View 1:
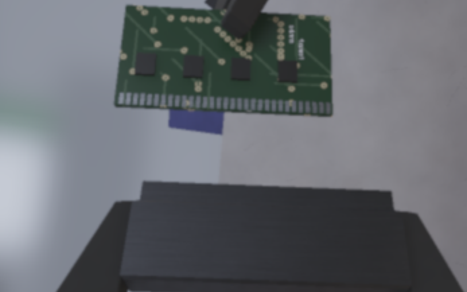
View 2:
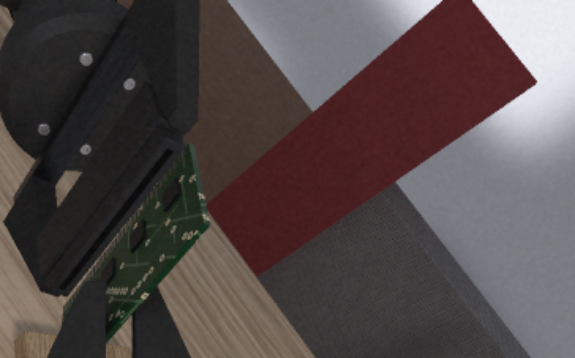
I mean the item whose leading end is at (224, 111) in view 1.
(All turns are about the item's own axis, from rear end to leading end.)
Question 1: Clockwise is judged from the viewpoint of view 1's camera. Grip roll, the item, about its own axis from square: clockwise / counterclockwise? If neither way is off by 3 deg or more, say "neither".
Counterclockwise

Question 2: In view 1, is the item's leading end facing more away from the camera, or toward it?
Toward
